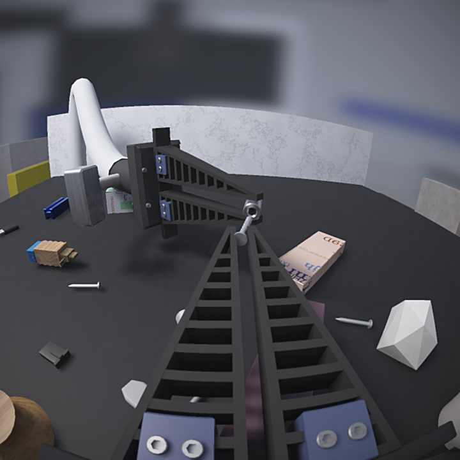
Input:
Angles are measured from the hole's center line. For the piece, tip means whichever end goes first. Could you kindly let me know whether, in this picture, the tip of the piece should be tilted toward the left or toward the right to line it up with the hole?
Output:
The tip should be tilted toward the left.

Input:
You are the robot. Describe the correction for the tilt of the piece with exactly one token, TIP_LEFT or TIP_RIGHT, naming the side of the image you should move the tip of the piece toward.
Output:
TIP_LEFT

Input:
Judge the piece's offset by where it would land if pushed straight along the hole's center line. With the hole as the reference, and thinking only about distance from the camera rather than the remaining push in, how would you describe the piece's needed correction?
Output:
Closer to the camera

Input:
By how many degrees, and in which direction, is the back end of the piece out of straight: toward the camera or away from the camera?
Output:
2°, away from the camera

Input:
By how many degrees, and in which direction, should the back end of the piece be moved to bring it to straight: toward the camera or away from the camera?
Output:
2°, toward the camera
